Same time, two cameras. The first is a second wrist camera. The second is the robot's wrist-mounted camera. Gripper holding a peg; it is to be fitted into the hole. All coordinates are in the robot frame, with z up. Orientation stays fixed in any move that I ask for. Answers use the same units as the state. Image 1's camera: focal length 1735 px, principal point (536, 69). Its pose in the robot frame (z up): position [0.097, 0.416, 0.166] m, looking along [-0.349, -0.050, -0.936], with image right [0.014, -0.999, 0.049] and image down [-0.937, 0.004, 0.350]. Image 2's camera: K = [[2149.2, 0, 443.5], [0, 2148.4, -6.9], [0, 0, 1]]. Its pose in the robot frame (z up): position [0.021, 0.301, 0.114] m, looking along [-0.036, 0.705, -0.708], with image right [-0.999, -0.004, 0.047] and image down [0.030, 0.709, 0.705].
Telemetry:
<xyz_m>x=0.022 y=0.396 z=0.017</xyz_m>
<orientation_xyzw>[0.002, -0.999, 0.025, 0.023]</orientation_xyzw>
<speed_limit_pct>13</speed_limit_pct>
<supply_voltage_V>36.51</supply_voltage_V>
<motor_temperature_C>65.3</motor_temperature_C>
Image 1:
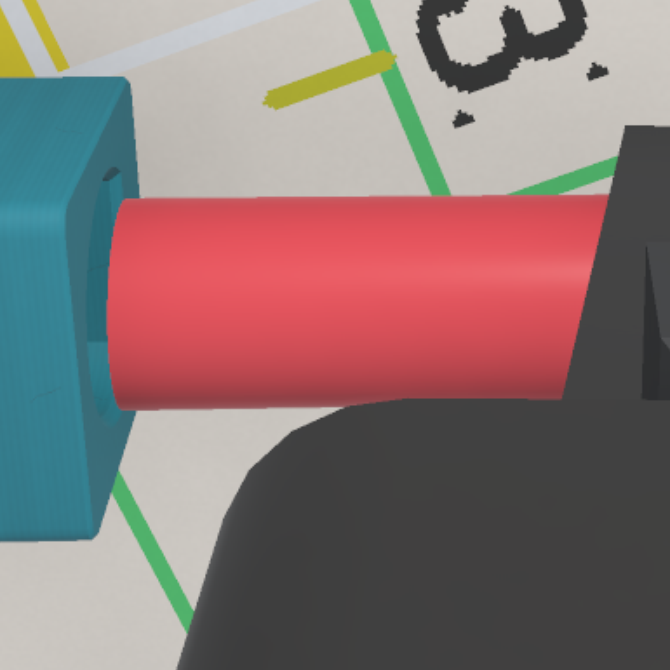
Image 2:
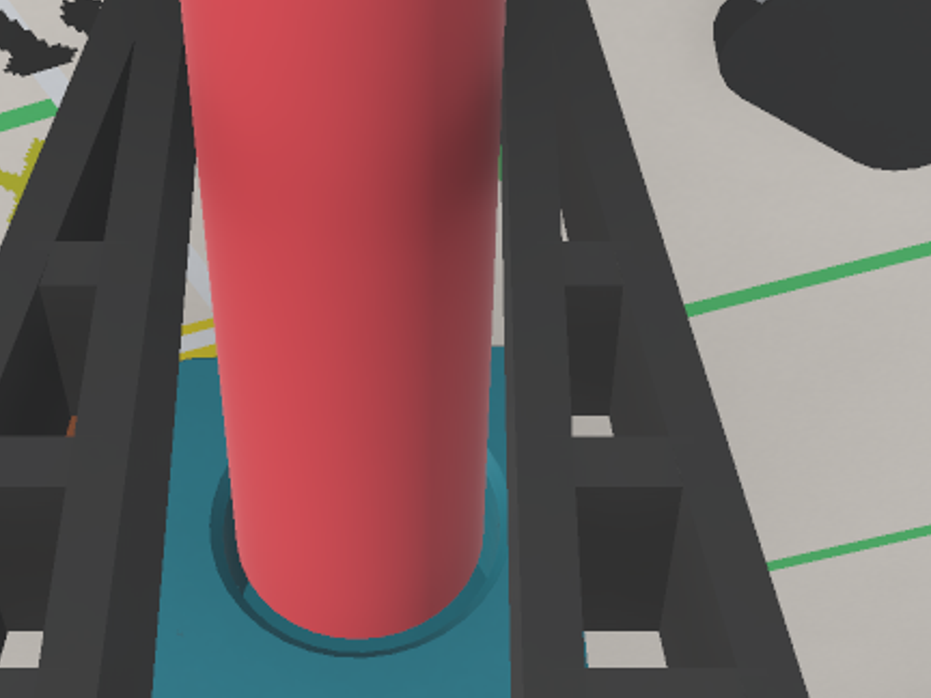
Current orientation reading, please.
[0.002, -0.999, 0.025, 0.023]
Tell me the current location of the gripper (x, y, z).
x=0.022 y=0.396 z=0.017
